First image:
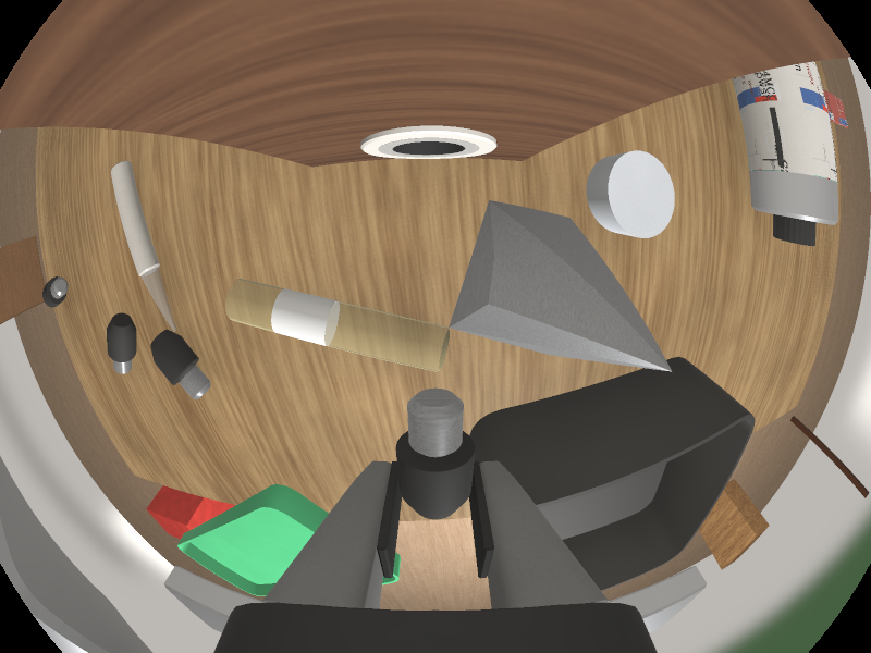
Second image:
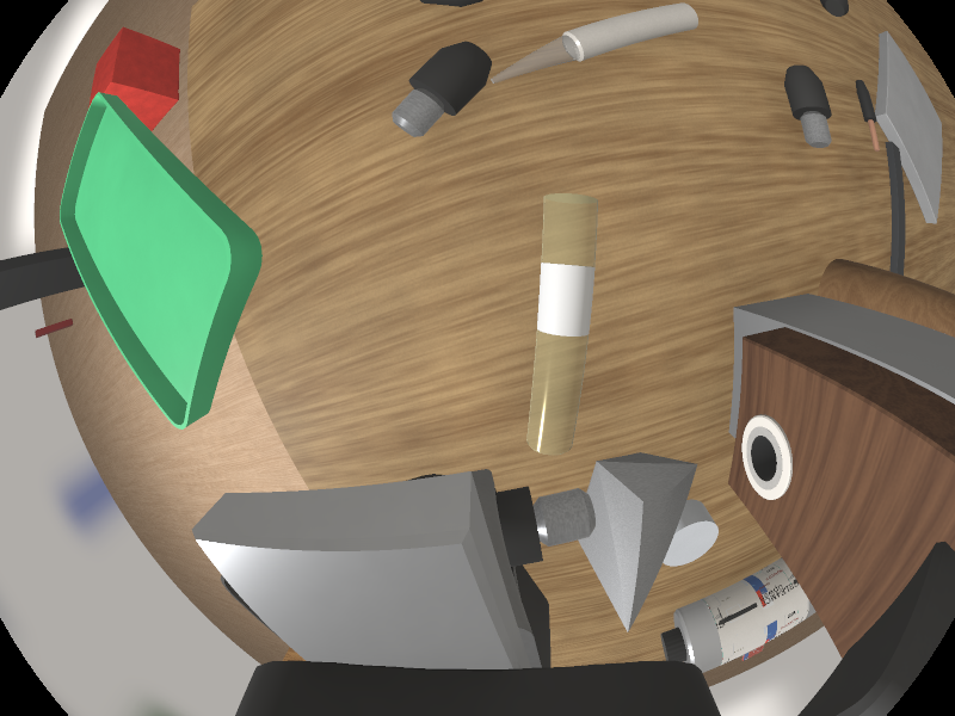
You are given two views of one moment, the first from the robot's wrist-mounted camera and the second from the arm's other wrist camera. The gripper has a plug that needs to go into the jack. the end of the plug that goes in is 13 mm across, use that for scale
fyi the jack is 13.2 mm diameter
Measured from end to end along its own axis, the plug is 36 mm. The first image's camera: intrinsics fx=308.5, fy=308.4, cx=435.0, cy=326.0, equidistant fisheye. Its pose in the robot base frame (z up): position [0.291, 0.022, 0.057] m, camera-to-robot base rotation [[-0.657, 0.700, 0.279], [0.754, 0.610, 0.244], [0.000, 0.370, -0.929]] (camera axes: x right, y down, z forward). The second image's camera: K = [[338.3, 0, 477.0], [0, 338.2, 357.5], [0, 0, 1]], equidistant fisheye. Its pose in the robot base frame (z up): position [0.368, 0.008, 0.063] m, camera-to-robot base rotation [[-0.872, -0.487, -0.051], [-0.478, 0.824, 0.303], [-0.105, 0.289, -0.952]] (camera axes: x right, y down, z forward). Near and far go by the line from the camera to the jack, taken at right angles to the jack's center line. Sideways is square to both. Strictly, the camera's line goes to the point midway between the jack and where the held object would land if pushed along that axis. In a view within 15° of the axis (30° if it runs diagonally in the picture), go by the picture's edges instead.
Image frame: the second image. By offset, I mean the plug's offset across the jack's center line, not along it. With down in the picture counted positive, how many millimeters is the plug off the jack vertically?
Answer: 1 mm
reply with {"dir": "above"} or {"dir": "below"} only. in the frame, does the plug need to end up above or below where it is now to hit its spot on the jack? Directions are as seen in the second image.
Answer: {"dir": "above"}
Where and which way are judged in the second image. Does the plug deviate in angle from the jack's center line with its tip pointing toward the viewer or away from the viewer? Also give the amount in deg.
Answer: 5 degrees away
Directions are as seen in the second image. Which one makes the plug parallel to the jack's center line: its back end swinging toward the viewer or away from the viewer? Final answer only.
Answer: away
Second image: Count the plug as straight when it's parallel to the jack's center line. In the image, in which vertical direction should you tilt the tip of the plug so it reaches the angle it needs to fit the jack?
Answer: Down
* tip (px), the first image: (435, 397)
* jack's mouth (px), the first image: (428, 148)
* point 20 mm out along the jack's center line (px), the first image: (429, 253)
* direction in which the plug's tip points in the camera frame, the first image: [0.00, -0.96, -0.27]
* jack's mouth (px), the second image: (763, 458)
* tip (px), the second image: (590, 510)
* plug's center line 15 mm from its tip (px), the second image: (531, 524)
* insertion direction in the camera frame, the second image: [0.97, -0.18, -0.16]
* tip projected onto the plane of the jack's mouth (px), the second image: (763, 461)
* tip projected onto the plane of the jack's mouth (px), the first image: (433, 148)
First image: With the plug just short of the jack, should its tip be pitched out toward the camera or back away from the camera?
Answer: Out toward the camera
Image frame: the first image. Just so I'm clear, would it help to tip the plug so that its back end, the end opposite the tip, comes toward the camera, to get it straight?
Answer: No
